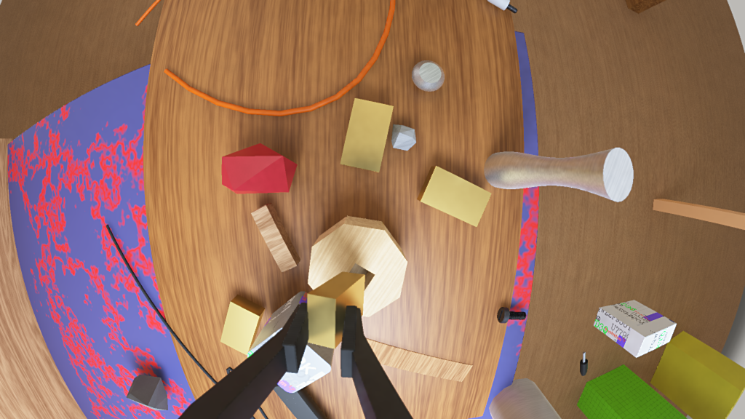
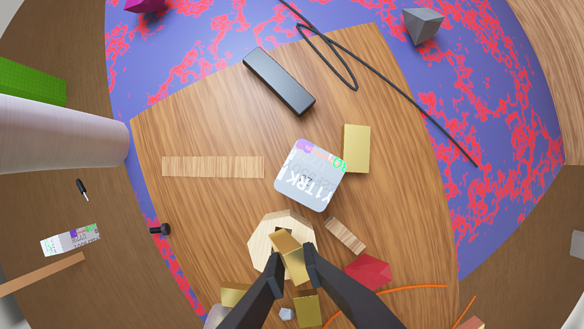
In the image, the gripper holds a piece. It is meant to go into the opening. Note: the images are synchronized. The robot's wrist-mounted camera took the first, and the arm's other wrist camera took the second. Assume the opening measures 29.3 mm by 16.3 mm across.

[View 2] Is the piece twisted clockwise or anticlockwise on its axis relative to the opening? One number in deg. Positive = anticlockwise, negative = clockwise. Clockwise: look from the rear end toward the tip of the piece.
30
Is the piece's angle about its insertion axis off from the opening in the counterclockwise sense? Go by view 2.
Yes.
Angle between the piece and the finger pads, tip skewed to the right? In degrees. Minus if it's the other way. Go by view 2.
-17
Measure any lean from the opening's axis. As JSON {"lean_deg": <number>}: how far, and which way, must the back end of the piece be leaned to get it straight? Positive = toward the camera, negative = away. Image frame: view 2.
{"lean_deg": -3}
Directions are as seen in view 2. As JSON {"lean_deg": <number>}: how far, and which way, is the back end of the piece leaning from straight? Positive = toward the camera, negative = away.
{"lean_deg": 3}
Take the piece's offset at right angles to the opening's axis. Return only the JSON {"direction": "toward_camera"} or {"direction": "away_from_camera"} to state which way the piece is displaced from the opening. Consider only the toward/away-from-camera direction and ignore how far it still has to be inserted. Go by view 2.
{"direction": "toward_camera"}
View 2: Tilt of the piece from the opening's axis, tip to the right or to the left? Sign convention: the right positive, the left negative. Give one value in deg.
-17
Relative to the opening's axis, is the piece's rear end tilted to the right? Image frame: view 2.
Yes
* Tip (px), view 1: (352, 293)
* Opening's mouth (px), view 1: (354, 285)
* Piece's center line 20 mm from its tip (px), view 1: (341, 303)
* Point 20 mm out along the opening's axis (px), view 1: (353, 297)
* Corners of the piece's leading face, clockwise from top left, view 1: (342, 271), (365, 274), (363, 314), (341, 310)
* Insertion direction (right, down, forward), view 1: [-0.02, -0.14, 0.99]
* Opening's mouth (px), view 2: (281, 241)
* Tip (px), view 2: (280, 244)
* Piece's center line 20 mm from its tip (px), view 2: (287, 252)
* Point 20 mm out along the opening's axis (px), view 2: (280, 249)
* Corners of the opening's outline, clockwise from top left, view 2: (275, 226), (292, 229), (286, 256), (270, 253)
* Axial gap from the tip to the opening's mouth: 11.5 mm
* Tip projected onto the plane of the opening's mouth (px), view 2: (281, 240)
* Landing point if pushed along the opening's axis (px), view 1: (353, 286)
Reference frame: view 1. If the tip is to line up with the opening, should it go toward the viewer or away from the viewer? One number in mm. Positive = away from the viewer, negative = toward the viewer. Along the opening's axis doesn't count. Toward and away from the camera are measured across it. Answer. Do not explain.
-1.1
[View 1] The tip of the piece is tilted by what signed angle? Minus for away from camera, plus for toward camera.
-4°
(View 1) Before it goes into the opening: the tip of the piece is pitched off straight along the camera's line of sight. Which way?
Away from the lens
